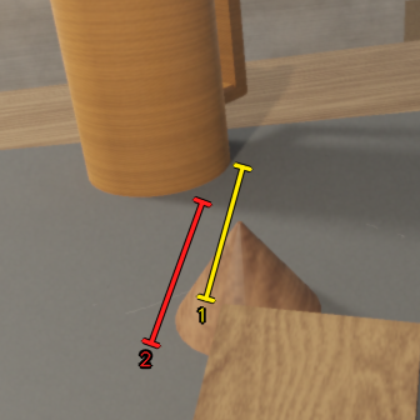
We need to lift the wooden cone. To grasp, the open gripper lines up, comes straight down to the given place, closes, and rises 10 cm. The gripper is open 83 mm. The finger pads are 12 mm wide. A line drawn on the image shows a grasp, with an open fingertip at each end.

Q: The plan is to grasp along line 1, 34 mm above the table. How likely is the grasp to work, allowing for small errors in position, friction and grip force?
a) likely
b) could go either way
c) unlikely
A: c
